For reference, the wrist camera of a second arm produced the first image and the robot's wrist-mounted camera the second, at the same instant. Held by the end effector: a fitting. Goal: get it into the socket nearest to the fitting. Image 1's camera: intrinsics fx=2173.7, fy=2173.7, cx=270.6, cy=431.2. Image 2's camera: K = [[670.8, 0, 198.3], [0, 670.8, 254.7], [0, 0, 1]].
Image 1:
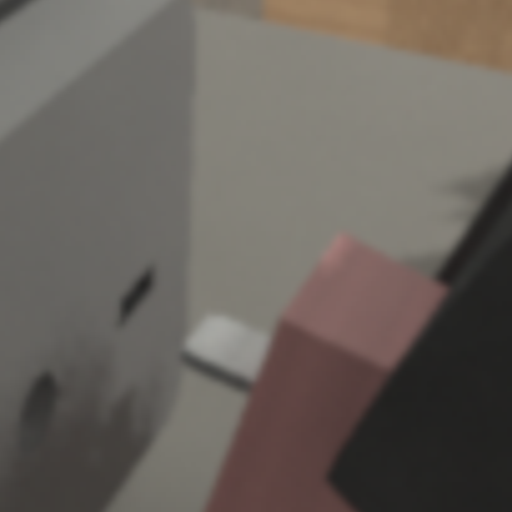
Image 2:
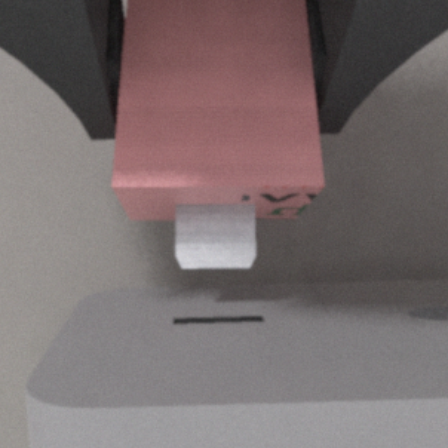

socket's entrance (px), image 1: (136, 294)
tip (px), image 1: (194, 336)
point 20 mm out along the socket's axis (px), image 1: (317, 318)
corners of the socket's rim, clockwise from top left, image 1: (153, 261), (153, 287), (119, 329), (119, 302)
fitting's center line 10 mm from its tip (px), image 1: (278, 374)
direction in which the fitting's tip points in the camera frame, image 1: [-0.91, -0.41, 0.08]
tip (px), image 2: (215, 268)
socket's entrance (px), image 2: (218, 319)
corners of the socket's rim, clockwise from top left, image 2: (173, 318), (262, 315), (264, 321), (172, 324)
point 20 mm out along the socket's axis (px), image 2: (215, 177)
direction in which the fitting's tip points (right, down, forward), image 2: [0.00, 0.99, -0.12]
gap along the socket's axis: 6.6 mm
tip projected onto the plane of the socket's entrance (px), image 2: (216, 312)
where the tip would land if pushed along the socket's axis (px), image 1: (136, 328)
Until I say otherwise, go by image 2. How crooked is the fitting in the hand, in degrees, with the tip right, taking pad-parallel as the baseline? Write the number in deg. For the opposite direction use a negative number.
-1.3
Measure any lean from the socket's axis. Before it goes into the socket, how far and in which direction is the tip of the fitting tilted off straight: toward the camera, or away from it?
17.3° toward the camera
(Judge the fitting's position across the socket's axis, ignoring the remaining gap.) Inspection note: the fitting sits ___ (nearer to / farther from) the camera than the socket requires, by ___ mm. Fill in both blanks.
Farther from, 4.0 mm
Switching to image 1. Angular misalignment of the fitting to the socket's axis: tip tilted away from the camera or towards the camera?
towards
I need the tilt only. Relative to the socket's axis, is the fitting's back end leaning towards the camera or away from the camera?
away
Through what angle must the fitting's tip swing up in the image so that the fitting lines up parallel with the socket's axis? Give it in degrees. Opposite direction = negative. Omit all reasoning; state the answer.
-16.4
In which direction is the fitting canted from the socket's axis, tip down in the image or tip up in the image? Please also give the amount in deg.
16.4° up
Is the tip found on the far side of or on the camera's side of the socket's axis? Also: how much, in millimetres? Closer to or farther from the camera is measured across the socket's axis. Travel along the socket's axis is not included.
1.7 mm to the far side
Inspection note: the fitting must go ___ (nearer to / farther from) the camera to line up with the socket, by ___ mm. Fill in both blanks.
Nearer to, 1.7 mm
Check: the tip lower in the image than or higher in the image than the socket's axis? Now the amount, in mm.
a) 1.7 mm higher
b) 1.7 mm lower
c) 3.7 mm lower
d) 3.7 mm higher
c
